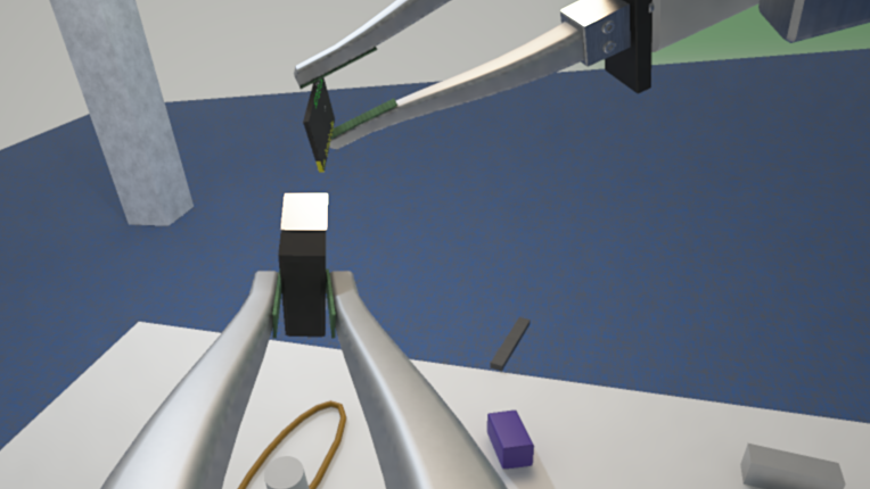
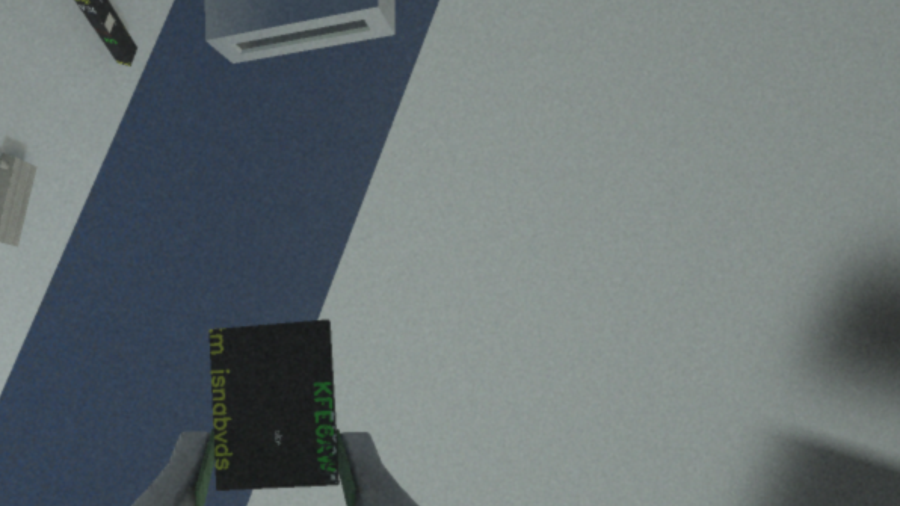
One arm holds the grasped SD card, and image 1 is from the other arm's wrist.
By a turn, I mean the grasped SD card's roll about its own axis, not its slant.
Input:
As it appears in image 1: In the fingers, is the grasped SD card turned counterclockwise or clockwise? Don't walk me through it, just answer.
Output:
clockwise

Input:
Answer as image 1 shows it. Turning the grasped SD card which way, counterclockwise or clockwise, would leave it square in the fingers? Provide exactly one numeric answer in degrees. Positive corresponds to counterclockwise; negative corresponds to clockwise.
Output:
11

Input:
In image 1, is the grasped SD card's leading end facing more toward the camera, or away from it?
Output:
toward

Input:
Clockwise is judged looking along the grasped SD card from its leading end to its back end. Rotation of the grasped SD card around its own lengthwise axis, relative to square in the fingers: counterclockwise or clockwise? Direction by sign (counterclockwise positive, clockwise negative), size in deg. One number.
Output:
-11

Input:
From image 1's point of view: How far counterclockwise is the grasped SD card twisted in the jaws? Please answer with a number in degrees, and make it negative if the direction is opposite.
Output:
-11
